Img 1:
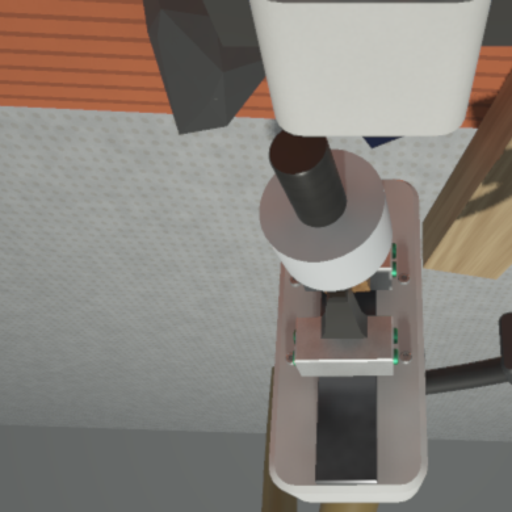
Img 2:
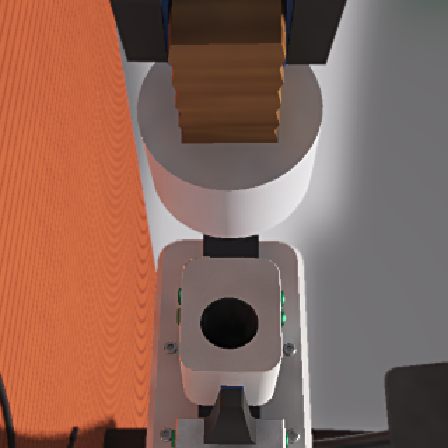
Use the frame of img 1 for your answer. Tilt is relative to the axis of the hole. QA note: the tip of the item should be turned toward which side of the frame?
Right
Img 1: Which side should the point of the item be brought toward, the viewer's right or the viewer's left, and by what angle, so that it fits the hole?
The viewer's right, 9.1°
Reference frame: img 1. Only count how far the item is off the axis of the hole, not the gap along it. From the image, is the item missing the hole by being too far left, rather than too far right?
Yes
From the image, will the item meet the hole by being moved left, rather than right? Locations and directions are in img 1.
No
